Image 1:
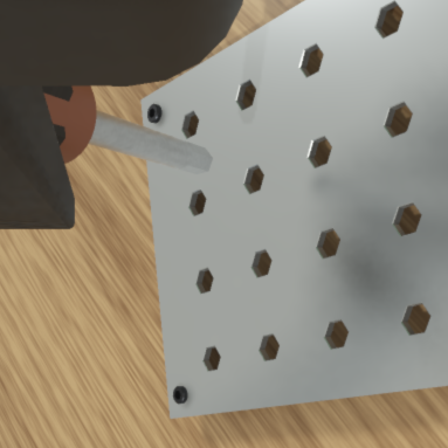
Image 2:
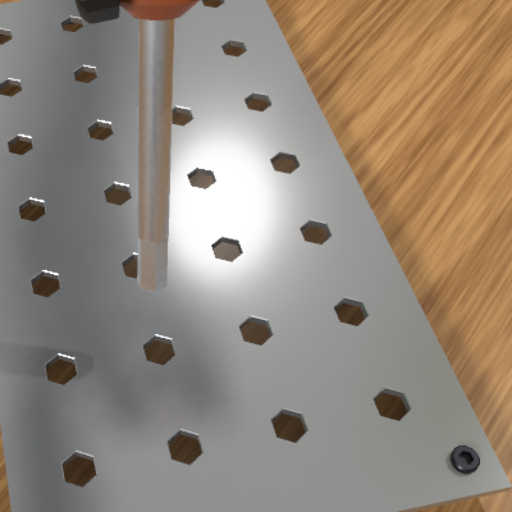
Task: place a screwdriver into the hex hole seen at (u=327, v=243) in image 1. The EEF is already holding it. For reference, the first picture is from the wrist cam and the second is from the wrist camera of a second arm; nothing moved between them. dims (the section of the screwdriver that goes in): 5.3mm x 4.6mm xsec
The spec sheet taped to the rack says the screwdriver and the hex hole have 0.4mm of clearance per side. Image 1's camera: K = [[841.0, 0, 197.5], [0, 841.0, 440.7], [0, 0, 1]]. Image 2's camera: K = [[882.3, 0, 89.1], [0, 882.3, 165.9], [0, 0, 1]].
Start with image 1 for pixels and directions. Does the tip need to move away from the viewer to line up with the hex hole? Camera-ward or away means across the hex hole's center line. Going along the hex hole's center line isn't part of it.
No

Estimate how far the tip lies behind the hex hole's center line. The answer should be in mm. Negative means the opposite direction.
+21.7

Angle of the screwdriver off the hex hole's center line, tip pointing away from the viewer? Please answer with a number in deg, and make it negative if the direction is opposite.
+24

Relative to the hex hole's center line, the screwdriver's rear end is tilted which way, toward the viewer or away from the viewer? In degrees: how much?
24° toward

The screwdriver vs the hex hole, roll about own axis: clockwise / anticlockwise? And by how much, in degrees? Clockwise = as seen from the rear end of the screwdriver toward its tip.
2° clockwise

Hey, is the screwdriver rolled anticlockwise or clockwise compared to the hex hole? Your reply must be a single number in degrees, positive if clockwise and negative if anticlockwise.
+2
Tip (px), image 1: x=201, y=161
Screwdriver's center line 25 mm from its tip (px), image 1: x=140, y=142
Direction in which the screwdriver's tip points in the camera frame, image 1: [0.43, -0.16, 0.89]
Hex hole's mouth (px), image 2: x=227, y=248
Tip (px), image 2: x=151, y=284
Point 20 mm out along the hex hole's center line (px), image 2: x=232, y=185
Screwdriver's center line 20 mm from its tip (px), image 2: x=153, y=180
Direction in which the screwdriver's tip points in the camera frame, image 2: [0.02, 0.90, 0.44]
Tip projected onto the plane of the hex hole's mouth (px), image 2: x=152, y=336
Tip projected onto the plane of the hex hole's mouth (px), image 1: x=262, y=173

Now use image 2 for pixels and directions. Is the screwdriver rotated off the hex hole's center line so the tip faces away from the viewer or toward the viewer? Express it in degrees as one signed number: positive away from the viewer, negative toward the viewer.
-24
